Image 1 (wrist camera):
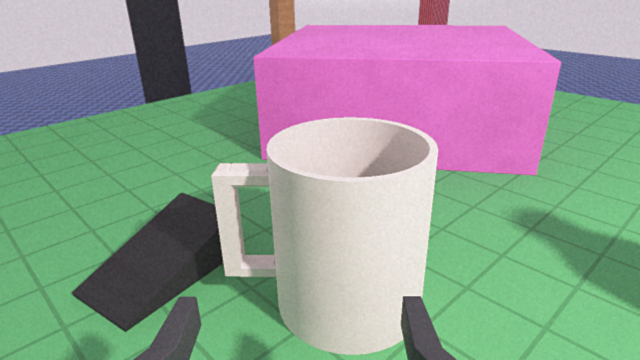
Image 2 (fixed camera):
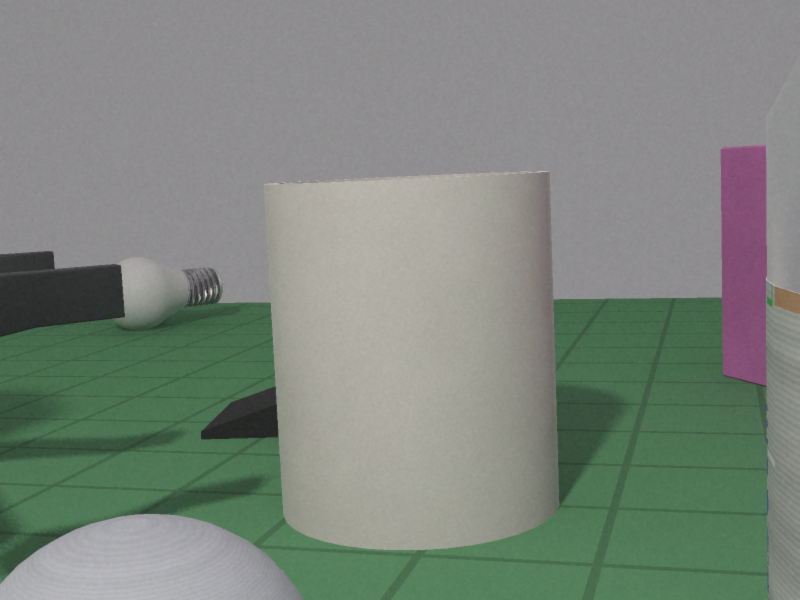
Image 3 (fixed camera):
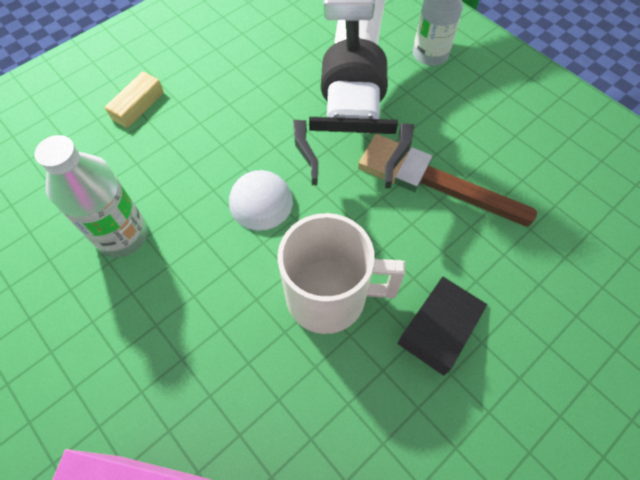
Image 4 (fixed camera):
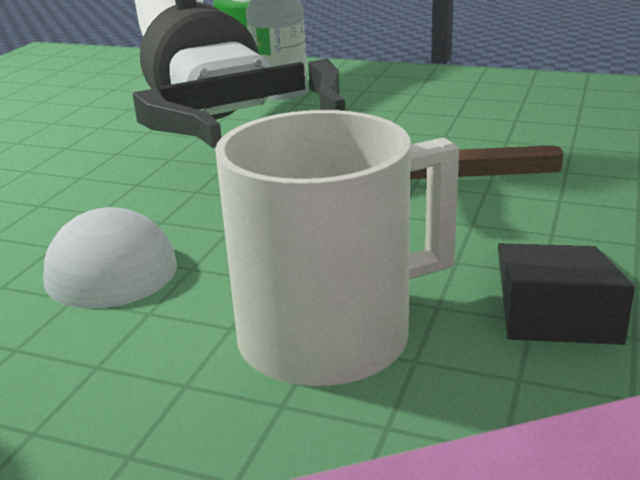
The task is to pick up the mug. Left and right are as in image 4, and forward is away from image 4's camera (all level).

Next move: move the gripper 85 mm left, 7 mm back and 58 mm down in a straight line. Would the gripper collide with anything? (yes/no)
yes
